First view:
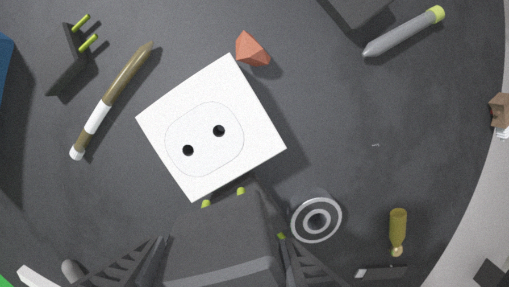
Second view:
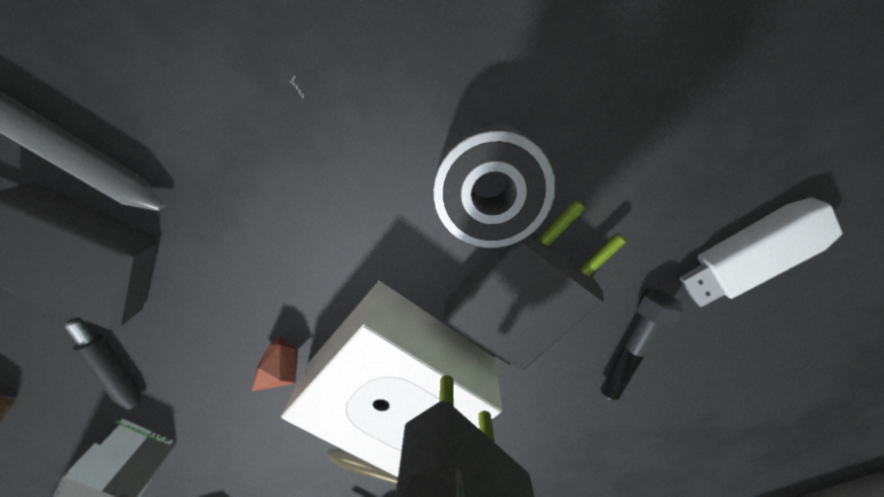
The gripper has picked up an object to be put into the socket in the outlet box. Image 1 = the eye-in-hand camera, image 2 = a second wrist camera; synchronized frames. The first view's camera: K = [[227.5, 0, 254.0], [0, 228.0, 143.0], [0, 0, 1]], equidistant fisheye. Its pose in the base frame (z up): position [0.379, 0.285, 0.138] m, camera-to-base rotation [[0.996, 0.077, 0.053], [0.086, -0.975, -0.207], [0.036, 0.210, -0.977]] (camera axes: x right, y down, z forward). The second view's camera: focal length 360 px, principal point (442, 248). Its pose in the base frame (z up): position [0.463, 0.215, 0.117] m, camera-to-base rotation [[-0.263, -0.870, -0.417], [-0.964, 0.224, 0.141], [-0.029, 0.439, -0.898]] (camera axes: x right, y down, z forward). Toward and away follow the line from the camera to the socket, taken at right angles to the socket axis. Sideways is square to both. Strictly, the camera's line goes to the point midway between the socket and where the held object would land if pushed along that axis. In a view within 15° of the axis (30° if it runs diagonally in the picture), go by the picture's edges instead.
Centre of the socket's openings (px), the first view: (203, 140)
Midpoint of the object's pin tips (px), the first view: (223, 197)
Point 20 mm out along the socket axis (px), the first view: (194, 150)
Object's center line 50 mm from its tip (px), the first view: (218, 269)
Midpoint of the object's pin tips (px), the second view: (465, 397)
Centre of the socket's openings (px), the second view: (402, 417)
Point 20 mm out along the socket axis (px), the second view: (394, 472)
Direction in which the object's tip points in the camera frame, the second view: [0.01, -0.39, 0.92]
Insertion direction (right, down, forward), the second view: [0.03, -0.44, 0.90]
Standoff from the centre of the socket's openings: 7.0 mm
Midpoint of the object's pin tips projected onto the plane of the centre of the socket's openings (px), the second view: (465, 380)
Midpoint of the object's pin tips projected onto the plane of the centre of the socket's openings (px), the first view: (224, 191)
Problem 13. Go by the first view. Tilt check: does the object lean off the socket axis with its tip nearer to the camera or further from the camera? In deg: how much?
Nearer, 0.6°
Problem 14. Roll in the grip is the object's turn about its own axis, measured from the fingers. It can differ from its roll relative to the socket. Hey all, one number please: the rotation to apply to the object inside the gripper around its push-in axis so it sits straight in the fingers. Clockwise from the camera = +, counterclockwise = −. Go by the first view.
21.0°
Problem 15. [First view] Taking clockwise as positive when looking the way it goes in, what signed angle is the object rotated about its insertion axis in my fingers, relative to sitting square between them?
-21.0°
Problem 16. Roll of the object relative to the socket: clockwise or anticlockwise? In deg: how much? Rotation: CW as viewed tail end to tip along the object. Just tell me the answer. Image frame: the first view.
Clockwise, 10.2°
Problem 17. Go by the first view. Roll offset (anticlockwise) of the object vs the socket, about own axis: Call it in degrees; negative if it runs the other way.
-10.2
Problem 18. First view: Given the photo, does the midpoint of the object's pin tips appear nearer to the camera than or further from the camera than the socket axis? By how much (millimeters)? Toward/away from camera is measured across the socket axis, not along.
Further, 20.4 mm
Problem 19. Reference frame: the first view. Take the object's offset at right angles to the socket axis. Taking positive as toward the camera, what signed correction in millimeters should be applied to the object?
+20.4 mm
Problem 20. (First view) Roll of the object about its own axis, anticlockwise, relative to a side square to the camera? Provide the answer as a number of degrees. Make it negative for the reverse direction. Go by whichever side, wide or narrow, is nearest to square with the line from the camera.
28.1
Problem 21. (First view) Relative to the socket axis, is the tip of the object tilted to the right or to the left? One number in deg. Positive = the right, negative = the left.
-3.2
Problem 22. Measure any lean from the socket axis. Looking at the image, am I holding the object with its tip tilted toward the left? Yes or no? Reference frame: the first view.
Yes
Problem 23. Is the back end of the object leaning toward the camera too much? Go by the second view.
Yes
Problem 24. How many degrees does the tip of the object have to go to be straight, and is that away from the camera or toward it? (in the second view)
3.2°, toward the camera
